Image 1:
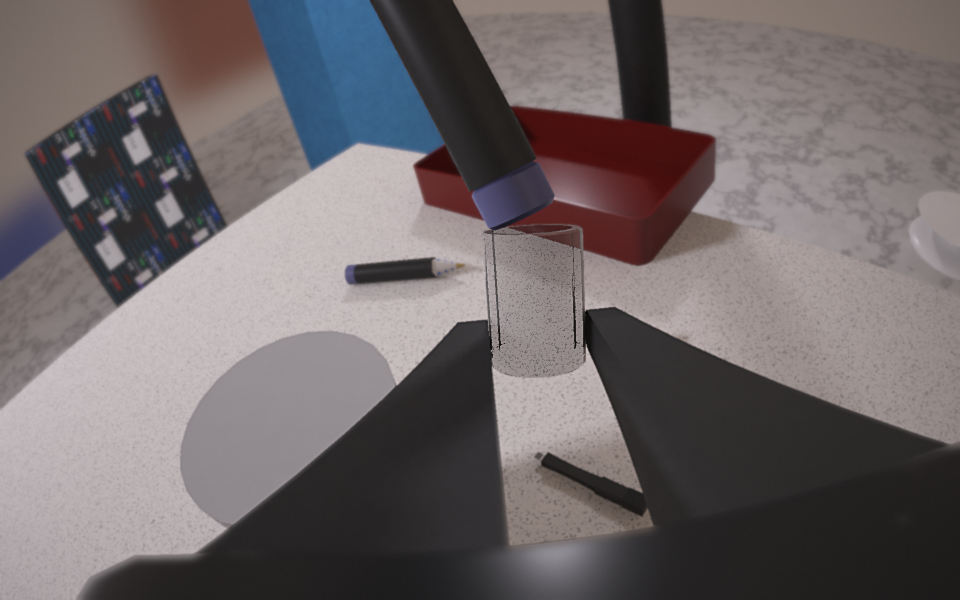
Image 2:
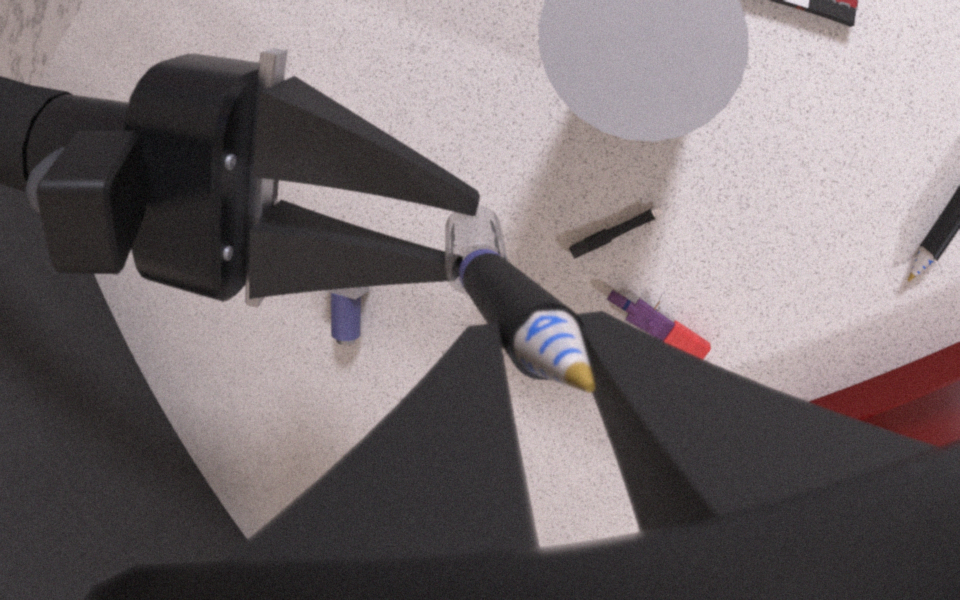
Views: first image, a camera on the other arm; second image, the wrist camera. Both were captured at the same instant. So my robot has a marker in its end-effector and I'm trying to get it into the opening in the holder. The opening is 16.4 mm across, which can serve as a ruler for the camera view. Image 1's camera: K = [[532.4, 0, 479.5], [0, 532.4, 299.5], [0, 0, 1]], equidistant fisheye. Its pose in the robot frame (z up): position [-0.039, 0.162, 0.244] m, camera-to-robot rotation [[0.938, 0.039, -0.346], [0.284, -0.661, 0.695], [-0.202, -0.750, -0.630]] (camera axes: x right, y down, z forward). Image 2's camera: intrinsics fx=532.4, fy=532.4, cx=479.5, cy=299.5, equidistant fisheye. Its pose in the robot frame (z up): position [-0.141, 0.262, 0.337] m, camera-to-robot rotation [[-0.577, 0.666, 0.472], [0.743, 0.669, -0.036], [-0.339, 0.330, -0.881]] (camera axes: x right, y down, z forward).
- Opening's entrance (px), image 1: (531, 229)
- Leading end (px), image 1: (523, 215)
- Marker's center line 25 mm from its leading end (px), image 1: (468, 106)
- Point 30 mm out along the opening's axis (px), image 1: (522, 82)
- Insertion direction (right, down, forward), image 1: [0.07, 0.97, 0.22]
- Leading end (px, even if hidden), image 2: (482, 272)
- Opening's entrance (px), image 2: (477, 271)
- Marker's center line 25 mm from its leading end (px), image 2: (499, 290)
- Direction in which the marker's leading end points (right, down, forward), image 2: [-0.17, -0.24, 0.96]
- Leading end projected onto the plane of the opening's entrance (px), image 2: (482, 267)
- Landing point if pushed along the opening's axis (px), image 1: (524, 228)
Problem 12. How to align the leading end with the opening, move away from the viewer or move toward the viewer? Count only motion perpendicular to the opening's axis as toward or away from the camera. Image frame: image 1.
Toward
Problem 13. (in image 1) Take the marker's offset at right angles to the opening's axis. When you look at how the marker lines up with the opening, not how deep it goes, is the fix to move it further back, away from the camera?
No
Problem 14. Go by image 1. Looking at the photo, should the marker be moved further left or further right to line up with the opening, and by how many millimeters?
Further right, 1.6 mm
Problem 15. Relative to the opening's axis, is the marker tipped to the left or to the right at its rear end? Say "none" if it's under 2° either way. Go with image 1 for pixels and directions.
Left
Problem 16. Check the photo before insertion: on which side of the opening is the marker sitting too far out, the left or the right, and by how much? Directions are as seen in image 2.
The right, 1.6 mm
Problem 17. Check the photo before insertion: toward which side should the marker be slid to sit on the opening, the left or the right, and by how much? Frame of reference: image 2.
The left, 1.6 mm
